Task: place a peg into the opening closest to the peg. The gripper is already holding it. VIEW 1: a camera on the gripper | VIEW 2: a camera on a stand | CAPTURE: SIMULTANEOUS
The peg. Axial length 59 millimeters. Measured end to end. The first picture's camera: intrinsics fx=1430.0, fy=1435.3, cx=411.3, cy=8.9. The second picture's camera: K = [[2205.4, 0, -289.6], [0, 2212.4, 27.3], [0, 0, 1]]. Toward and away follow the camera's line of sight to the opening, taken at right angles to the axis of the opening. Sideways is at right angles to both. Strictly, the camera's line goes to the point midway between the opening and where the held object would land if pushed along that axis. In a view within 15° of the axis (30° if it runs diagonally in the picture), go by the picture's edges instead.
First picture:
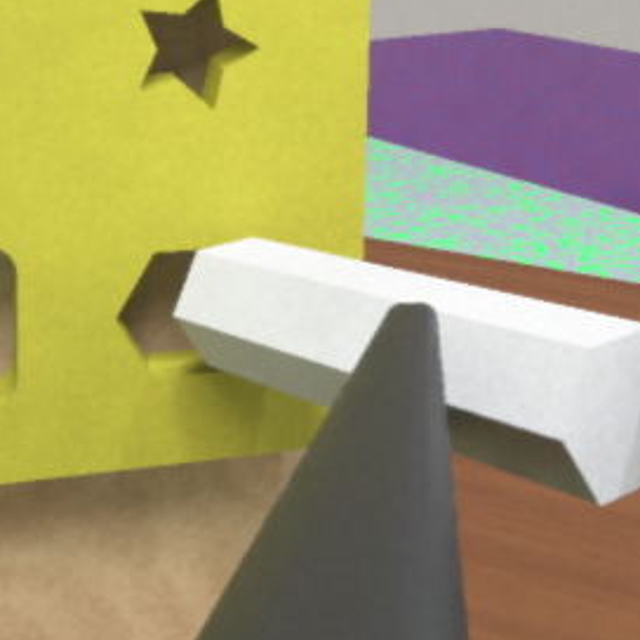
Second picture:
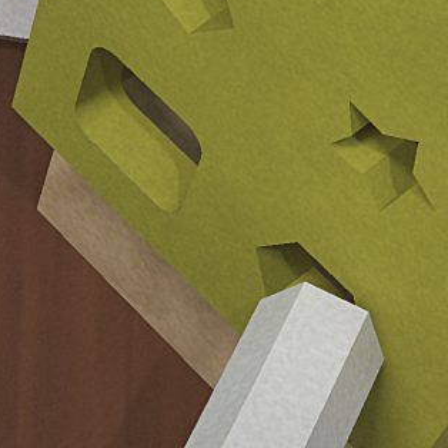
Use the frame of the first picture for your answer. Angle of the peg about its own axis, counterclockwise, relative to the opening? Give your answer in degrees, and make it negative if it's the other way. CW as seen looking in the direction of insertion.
4
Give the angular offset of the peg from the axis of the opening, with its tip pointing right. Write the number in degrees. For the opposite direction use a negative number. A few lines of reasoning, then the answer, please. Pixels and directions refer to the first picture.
Tip at (230, 300)
50 mm back along its center line: (547, 391)
If it were straight, that would be at (359, 500)
The difference has a component of 222.6 px right
At about 12.2 px/mm, that's 222.6 / 12.2 = 18.2 mm
Its rear end leans asin(18.2 / 50) = 21° that way, so its tip points left
Answer: -21
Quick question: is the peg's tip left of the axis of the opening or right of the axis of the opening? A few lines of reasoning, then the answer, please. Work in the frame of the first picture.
Tip at (230, 300), opening at (191, 312)
Gap along the axis ≈ 2.8 mm
Pushed straight in, it lands at (225, 292)
Its miss has a component of 39.9 px right
Scale that way ≈ 9.02 px/mm
Offset = 39.9 / 9.02 = 4.4 mm
Answer: Right
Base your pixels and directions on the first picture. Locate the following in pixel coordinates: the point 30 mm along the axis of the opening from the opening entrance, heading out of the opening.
(248, 417)
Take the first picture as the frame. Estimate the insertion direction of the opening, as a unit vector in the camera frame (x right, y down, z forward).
[-0.32, -0.13, 0.94]
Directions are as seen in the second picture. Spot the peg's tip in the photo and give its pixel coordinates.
(321, 329)
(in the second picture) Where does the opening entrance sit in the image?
(308, 299)
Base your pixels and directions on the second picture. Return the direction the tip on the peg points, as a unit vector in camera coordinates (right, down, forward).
[0.51, -0.63, 0.59]
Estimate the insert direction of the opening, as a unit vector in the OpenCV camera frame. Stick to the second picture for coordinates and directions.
[0.79, -0.50, 0.36]
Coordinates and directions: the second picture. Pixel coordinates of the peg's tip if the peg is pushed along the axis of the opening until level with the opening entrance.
(338, 315)
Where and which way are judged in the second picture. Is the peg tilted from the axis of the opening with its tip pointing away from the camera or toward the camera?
Away
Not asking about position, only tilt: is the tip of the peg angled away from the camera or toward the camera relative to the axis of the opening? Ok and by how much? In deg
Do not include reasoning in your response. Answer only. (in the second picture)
Away, 11 degrees
